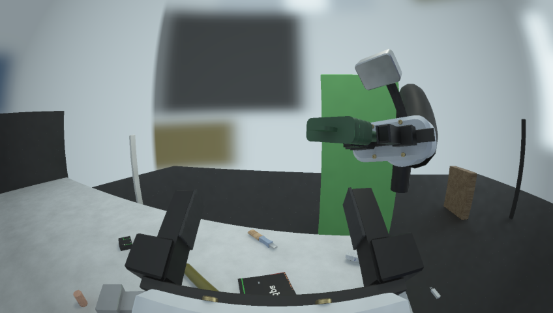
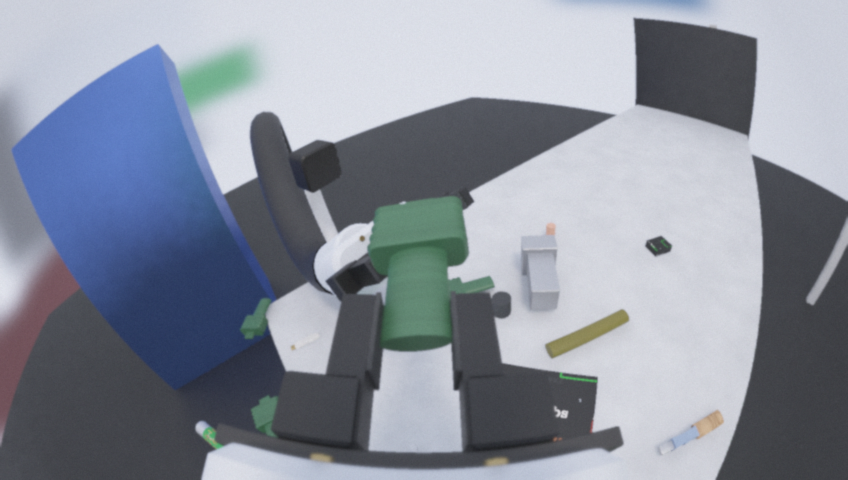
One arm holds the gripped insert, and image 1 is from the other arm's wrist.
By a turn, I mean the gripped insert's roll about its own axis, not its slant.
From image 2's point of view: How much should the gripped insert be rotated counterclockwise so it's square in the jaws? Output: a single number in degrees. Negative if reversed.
-9

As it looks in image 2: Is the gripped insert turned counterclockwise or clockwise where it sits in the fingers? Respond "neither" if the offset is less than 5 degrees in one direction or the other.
Counterclockwise
